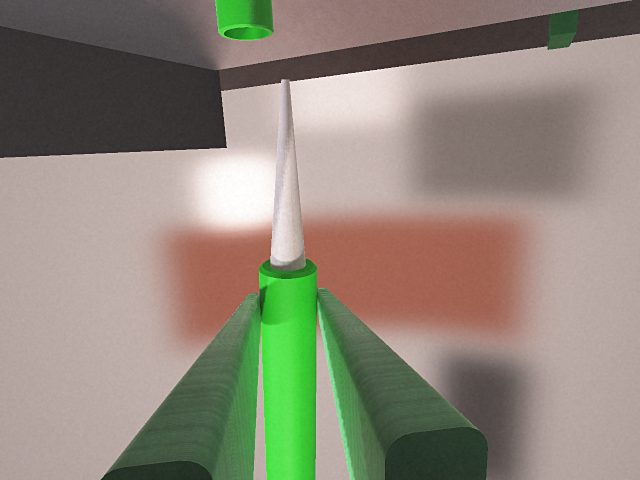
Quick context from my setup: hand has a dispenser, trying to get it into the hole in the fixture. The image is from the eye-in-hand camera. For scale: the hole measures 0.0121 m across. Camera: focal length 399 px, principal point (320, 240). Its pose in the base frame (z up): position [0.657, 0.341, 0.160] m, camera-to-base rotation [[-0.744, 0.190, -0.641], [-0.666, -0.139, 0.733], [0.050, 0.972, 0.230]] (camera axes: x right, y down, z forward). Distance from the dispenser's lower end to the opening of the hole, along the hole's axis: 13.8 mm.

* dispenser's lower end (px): (285, 79)
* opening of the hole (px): (246, 33)
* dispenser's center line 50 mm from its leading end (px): (288, 266)
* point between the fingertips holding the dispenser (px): (288, 297)
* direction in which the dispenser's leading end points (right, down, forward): [0.01, -0.96, -0.28]
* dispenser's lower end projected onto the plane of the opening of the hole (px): (281, 19)
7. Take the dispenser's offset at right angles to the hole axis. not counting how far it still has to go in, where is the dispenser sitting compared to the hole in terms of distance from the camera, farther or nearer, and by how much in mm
nearer, 12 mm
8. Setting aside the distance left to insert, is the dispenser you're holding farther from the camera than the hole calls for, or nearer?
Nearer
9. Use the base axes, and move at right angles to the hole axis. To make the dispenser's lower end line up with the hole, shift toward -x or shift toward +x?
+x
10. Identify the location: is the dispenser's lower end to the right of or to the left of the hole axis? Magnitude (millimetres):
right, 9 mm
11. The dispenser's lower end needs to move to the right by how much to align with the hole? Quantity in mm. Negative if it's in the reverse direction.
-9
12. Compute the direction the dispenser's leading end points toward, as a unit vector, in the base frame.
[-0.01, -0.08, -1.00]
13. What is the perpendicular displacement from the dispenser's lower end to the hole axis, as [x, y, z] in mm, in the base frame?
[0.6, 15.0, 0.0]
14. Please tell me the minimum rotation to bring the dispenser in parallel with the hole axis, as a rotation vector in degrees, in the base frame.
[5, 0, 0]
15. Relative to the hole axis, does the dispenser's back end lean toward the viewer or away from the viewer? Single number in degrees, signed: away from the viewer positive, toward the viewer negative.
4
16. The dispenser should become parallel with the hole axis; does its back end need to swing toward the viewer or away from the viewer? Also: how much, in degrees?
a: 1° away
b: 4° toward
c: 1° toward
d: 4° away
b
